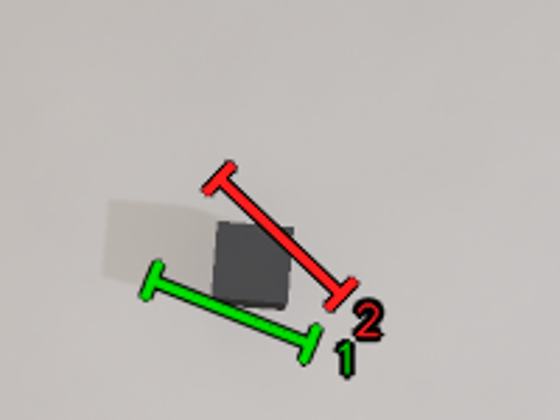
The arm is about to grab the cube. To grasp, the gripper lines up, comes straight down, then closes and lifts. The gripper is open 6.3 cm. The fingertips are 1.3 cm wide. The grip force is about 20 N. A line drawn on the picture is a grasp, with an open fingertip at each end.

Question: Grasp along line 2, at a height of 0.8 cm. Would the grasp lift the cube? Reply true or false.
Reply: false
